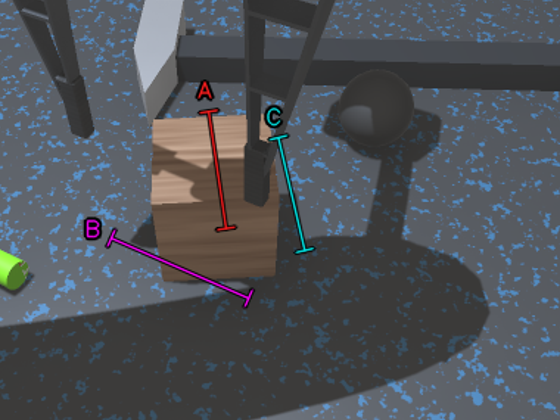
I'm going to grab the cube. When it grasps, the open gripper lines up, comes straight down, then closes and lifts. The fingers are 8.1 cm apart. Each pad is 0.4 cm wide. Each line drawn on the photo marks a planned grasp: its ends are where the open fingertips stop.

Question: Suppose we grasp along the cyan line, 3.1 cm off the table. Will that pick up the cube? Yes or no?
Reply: No
